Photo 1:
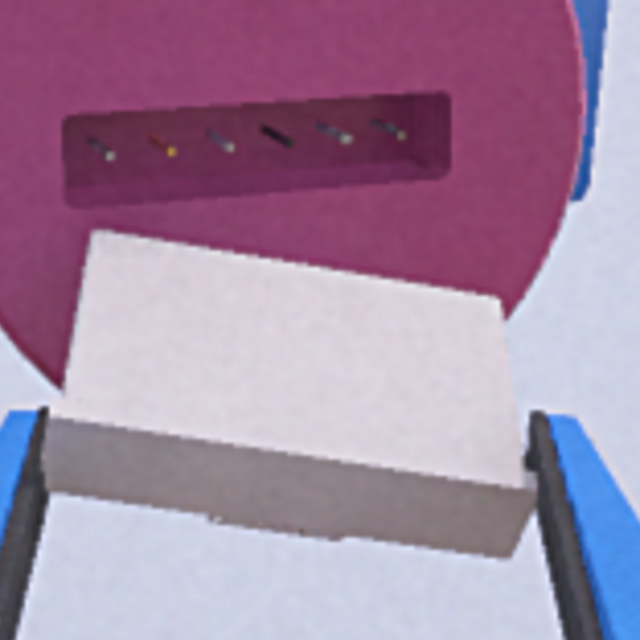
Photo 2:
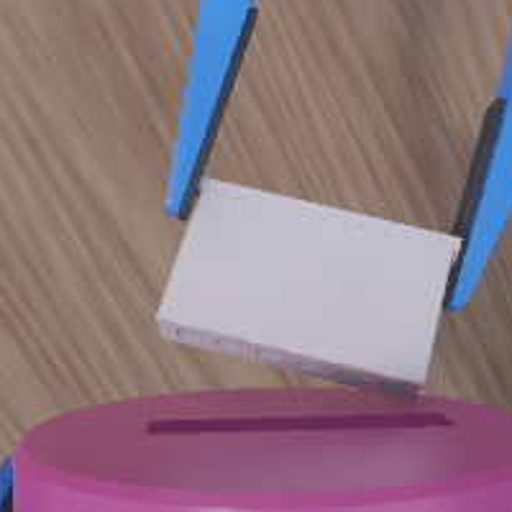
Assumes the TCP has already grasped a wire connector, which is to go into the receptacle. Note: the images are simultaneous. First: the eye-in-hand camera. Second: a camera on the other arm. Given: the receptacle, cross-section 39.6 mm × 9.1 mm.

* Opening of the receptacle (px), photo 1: [265, 148]
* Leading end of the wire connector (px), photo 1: [291, 295]
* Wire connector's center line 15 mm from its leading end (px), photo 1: [289, 412]
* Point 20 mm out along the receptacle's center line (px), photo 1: [339, 193]
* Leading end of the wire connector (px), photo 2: [287, 360]
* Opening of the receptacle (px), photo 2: [299, 423]
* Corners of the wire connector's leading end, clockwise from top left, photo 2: [154, 316], [425, 385], [416, 404], [161, 338]
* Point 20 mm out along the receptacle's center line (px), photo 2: [298, 269]
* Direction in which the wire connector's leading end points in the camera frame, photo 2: [-0.26, 0.87, -0.41]
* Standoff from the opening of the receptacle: 7 mm
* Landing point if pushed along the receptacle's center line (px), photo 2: [287, 406]
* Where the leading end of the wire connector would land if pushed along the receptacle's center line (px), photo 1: [269, 277]
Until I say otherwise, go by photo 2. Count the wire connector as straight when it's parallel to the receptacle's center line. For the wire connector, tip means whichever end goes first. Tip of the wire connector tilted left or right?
Left
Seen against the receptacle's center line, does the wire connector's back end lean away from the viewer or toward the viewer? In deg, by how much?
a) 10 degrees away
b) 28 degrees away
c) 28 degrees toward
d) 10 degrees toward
b
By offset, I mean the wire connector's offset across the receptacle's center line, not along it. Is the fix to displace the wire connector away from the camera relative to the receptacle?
No
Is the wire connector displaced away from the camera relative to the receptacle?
Yes
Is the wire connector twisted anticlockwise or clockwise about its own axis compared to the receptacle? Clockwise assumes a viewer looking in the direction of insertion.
Clockwise
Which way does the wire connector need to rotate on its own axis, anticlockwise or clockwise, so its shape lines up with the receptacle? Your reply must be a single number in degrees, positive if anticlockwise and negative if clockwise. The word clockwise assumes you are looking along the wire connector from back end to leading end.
8
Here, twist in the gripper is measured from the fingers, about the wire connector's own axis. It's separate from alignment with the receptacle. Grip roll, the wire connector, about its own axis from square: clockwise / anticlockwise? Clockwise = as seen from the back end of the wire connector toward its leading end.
Clockwise
